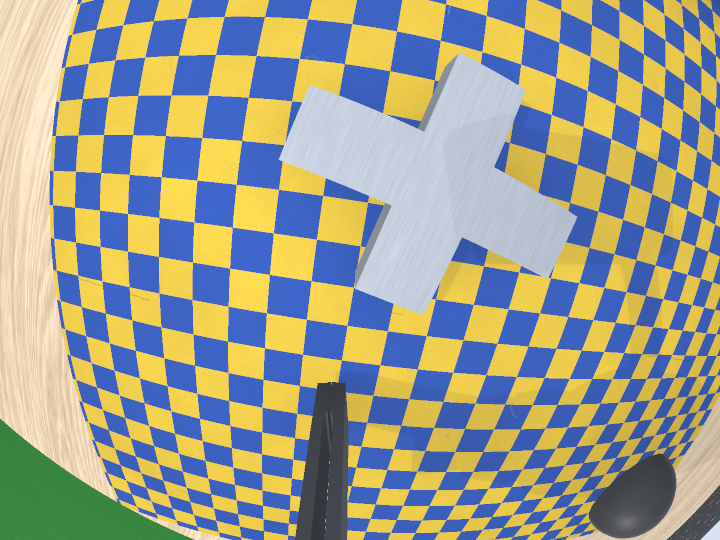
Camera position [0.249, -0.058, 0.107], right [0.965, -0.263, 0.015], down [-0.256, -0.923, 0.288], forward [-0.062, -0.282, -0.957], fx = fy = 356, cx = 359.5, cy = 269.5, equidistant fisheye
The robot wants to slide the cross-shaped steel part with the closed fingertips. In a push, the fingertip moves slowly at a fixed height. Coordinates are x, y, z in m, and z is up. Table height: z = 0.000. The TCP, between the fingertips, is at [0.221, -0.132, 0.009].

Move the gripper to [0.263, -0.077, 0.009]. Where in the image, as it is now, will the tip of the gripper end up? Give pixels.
[421, 218]

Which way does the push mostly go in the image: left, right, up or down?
up

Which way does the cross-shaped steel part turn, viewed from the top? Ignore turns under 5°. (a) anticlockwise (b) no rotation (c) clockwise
b

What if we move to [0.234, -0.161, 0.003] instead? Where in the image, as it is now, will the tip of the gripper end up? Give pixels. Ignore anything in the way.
[388, 441]

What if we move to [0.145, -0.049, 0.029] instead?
[31, 255]

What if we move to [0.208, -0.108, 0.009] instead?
[275, 356]
